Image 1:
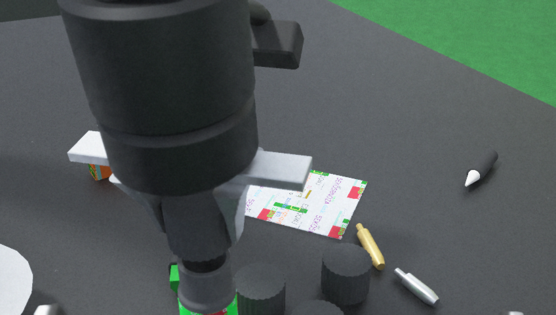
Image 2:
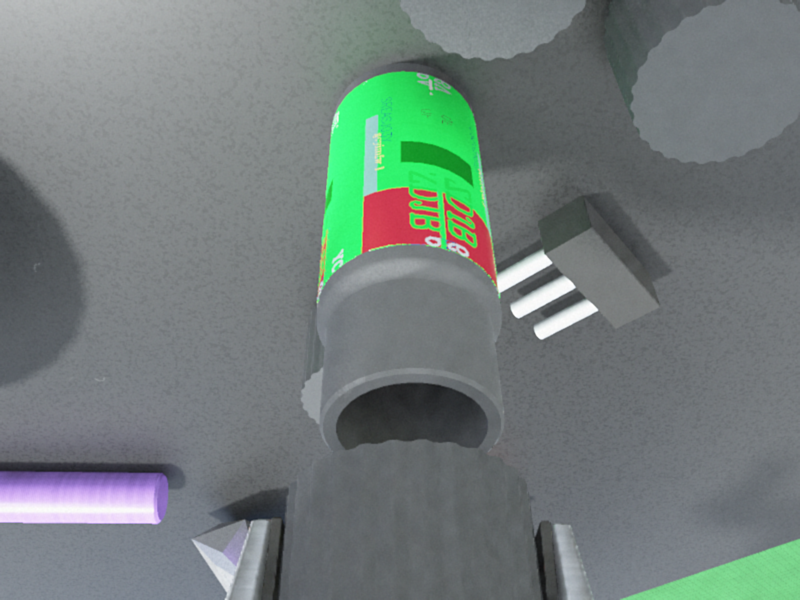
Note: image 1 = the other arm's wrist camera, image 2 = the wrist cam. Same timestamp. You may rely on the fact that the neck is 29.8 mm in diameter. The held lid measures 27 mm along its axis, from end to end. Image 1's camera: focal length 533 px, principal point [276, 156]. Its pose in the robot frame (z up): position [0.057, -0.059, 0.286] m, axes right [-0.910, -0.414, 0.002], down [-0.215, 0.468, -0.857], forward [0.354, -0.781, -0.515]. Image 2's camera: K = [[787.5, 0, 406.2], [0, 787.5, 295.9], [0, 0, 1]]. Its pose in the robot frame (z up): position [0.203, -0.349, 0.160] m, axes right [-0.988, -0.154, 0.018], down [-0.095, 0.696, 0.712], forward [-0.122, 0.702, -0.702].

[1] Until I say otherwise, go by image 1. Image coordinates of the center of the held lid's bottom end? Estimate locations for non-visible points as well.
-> [201, 237]
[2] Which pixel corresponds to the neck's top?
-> [204, 257]
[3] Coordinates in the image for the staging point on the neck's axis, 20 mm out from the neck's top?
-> [201, 229]
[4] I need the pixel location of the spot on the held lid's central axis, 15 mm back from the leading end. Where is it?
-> [198, 216]
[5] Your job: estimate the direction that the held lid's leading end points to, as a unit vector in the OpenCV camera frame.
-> [0.02, 0.83, 0.56]
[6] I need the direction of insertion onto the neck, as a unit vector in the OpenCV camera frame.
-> [0.00, 0.86, 0.52]
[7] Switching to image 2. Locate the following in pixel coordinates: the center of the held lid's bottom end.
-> [408, 502]
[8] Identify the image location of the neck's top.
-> [412, 429]
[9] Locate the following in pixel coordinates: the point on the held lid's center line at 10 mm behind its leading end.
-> [409, 568]
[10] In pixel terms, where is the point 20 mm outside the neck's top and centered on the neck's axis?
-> [415, 546]
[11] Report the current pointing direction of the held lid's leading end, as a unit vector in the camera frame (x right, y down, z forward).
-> [-0.02, -0.75, 0.66]
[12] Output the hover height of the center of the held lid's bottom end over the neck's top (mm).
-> 13.3 mm
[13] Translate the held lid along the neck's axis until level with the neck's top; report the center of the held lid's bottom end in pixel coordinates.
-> [406, 427]
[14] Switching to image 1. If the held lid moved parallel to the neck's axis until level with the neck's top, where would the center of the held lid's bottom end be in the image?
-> [203, 256]
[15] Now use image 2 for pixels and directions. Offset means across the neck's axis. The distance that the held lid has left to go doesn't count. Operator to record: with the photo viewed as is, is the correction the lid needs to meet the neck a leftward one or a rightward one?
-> Rightward
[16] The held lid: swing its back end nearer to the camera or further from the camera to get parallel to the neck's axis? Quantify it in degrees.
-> nearer, 3°
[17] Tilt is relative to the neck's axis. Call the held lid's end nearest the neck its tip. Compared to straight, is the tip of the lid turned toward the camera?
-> Yes
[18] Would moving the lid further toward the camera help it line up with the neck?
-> No
